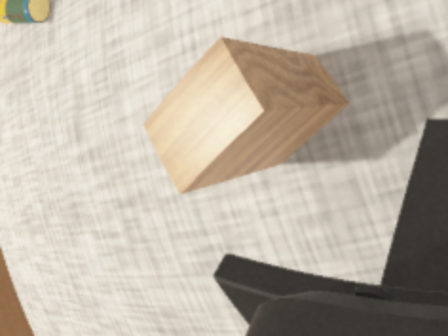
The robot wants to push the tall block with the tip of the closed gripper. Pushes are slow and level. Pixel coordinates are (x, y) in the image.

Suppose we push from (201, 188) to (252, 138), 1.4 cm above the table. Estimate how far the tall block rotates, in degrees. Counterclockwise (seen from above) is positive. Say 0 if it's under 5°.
0
